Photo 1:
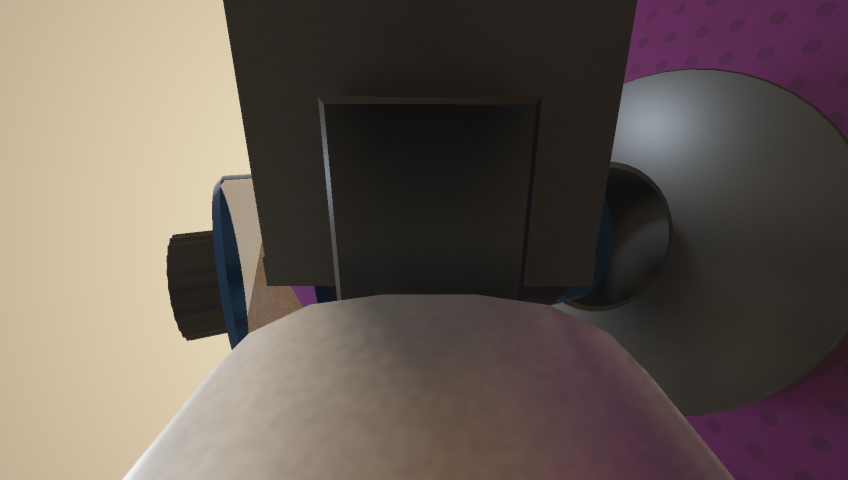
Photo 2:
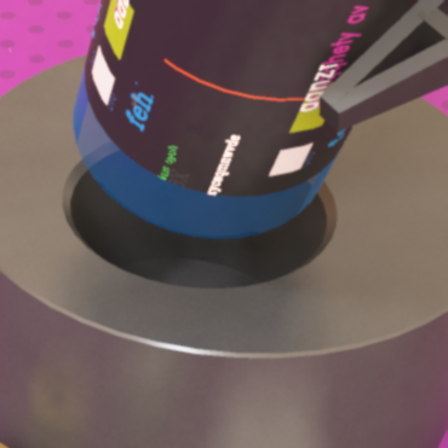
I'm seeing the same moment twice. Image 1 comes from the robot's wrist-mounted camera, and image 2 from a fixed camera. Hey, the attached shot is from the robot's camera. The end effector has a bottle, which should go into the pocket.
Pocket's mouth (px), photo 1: (589, 235)
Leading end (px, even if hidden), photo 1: (555, 227)
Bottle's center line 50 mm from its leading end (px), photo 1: (443, 245)
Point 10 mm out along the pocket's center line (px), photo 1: (575, 232)
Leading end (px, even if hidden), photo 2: (198, 137)
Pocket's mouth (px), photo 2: (197, 201)
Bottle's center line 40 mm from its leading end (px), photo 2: (246, 13)
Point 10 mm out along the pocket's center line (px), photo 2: (201, 166)
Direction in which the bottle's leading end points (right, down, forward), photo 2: [-0.07, 0.52, 0.85]
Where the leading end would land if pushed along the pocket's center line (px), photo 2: (191, 207)
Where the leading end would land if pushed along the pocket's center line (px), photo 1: (584, 234)
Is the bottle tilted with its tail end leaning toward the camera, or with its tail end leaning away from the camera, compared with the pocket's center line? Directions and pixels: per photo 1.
Away
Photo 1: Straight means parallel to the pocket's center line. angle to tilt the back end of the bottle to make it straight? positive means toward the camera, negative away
+9°
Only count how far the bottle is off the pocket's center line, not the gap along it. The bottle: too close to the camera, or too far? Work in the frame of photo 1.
Too far
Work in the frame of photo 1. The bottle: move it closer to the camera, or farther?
Closer
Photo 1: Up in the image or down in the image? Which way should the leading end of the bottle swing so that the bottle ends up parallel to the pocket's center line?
Down
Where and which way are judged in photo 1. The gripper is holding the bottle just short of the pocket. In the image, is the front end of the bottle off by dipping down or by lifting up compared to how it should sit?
up
